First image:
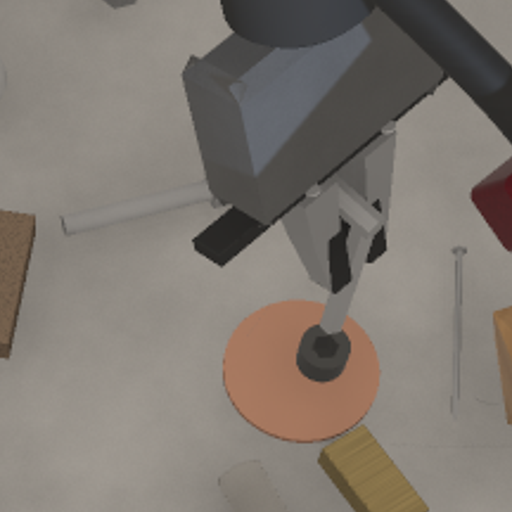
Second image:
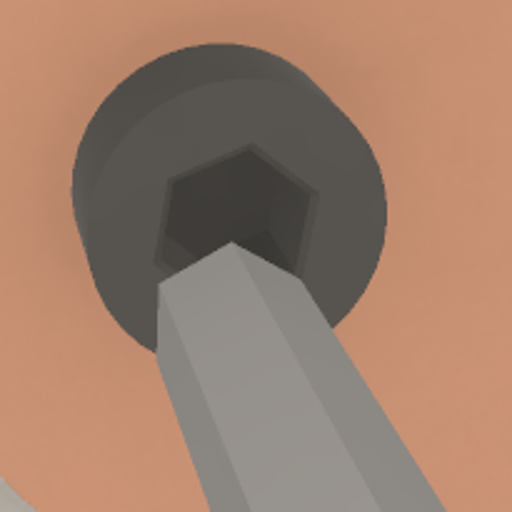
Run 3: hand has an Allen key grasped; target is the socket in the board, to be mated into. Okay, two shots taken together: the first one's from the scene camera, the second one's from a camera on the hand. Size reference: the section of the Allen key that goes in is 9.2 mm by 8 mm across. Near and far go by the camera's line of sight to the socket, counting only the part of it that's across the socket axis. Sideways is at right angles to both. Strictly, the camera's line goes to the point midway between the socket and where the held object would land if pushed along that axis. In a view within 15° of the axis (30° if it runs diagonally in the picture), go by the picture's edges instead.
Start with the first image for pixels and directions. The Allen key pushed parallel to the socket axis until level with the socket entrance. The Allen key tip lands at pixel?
x=326, y=339

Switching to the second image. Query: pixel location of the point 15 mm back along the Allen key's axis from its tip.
x=268, y=405

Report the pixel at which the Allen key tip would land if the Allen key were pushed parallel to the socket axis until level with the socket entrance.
x=197, y=258

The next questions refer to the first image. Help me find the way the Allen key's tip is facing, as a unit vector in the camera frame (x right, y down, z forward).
[0.06, 0.38, 0.92]

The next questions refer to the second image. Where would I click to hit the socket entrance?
x=235, y=229

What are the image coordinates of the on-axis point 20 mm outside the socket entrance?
x=291, y=326

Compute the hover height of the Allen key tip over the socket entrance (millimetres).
12

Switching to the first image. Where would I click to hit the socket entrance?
x=325, y=346

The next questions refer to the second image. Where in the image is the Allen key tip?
x=226, y=317

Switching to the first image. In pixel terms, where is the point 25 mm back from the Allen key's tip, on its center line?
x=341, y=292

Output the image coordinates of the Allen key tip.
x=331, y=324

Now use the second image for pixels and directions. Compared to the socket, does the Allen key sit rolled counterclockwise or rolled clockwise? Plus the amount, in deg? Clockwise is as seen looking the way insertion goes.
8° counterclockwise

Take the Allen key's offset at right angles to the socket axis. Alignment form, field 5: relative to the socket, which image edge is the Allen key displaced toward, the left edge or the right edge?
Left edge

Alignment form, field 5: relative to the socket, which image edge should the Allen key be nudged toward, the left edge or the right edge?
Right edge

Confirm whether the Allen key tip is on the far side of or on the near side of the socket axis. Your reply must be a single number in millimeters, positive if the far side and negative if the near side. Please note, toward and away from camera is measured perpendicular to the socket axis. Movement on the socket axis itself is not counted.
0

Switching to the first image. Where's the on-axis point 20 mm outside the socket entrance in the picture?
x=333, y=322

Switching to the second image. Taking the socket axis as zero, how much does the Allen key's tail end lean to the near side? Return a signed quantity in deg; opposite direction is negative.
0
